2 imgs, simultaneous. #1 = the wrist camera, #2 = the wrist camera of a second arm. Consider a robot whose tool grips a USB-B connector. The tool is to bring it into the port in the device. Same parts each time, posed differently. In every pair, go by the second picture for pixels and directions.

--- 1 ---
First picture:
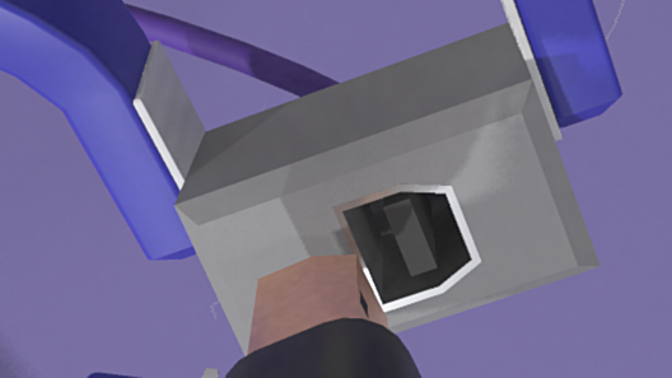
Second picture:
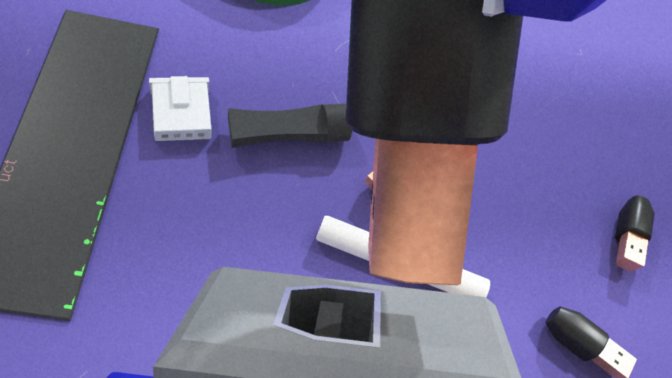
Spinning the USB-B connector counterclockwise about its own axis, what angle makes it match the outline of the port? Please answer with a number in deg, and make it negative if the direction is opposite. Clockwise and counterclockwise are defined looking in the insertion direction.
-3
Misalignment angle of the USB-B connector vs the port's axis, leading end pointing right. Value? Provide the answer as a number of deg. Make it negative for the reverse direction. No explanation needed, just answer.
3
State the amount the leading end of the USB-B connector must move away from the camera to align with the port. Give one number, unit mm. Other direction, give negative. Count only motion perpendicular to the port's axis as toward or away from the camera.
0.2
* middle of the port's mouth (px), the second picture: (329, 311)
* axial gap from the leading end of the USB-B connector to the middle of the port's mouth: 5.9 mm

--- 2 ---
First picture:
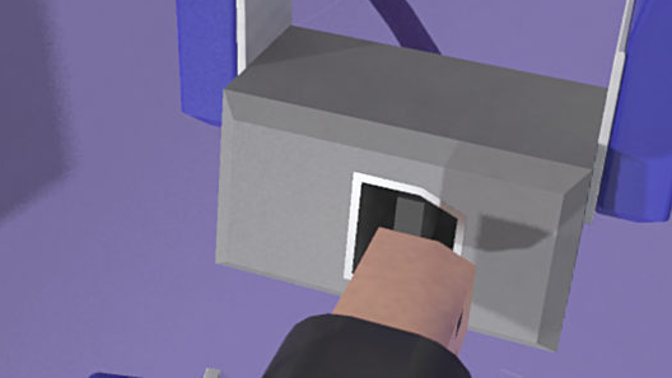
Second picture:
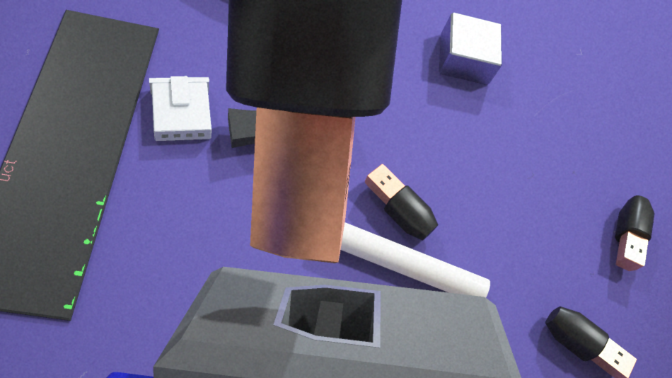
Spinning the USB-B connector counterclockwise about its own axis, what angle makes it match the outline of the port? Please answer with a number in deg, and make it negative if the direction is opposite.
0
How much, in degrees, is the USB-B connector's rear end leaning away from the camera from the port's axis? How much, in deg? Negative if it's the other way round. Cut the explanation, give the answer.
0
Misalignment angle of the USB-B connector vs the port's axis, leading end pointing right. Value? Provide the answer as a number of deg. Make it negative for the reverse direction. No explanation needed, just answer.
0
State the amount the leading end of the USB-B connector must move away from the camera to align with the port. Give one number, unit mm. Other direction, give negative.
1.2
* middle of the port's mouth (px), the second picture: (329, 311)
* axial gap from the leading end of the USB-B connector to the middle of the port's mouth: 7.3 mm

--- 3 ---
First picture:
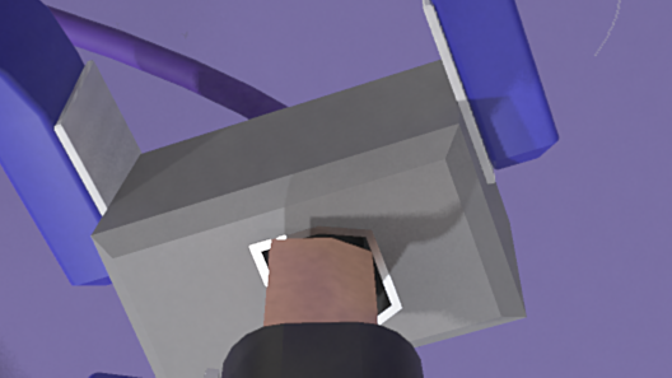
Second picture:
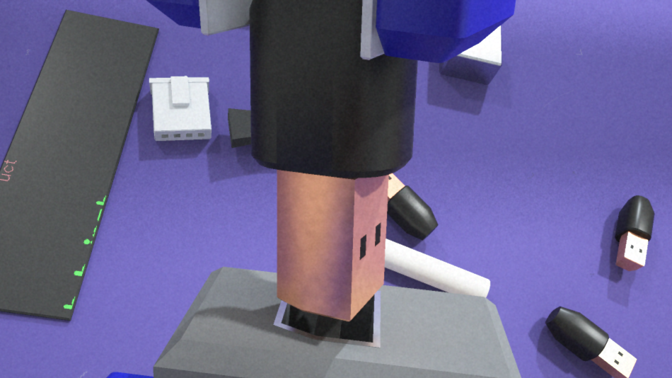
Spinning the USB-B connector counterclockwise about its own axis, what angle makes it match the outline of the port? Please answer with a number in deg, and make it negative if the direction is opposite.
19
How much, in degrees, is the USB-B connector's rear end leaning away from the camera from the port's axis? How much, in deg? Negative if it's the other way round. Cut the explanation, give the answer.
4
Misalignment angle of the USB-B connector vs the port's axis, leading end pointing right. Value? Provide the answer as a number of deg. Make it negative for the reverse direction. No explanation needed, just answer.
4
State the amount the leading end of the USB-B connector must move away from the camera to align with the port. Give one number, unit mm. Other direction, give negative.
1.5
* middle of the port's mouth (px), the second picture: (329, 311)
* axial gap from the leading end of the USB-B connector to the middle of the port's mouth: 2.4 mm

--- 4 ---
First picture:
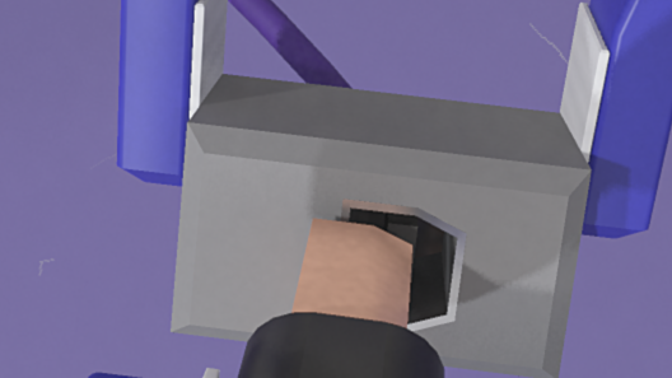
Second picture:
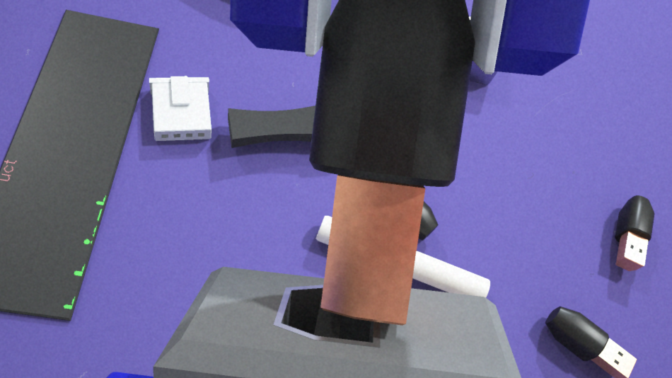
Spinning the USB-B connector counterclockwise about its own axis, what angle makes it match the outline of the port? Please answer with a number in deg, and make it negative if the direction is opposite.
0
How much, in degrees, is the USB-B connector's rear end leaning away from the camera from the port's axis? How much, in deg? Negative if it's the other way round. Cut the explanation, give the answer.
12
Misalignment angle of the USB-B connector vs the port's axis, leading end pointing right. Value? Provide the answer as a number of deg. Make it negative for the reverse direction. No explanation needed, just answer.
-1
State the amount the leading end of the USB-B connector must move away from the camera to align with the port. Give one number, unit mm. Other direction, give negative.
0.1
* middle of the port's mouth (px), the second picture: (329, 311)
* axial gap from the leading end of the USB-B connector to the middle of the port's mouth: 1.0 mm
